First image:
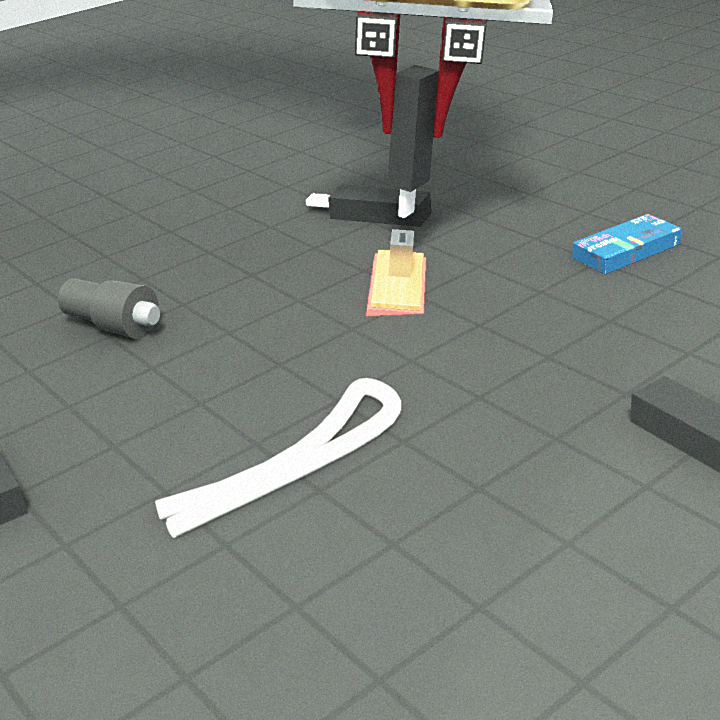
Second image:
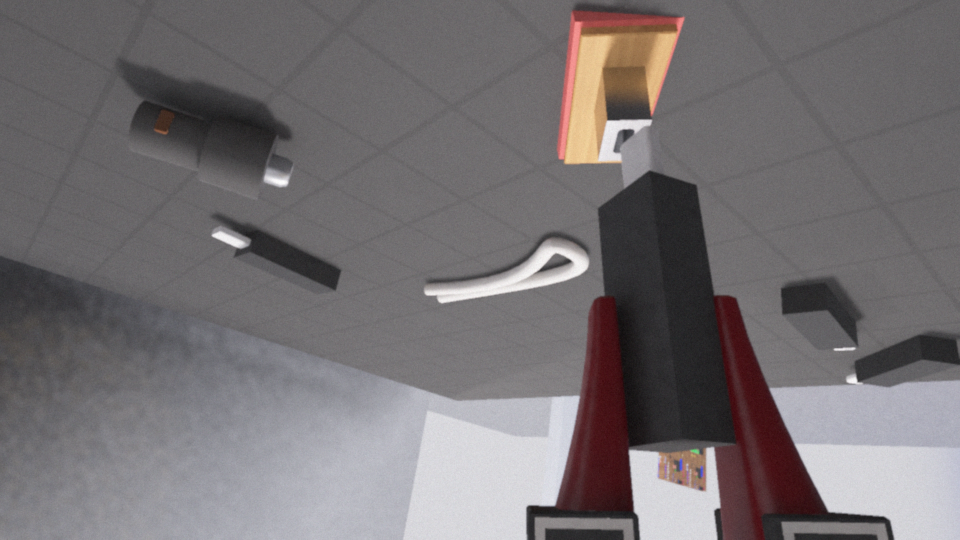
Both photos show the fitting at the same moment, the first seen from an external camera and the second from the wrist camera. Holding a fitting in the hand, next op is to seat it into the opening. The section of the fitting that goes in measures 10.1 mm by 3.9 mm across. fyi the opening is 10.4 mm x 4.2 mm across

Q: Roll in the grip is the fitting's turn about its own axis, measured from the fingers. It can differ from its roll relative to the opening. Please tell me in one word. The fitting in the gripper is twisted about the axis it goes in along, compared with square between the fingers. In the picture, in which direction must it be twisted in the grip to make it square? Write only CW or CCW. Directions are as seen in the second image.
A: CCW
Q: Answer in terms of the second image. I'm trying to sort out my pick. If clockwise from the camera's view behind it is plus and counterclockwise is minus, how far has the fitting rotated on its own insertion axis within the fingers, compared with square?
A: 29°
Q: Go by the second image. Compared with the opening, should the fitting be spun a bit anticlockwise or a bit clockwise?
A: anticlockwise
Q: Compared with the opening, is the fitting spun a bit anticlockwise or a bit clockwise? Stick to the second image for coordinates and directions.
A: clockwise
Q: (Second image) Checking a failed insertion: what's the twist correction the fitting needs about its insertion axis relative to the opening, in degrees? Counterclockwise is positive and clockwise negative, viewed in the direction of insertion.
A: 29°
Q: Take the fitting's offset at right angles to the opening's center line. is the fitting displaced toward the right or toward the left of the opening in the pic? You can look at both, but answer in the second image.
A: toward the right
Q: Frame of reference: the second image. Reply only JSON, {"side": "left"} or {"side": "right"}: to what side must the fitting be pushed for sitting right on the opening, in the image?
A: {"side": "left"}
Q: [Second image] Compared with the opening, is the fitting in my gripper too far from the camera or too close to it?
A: It's too close to the camera.
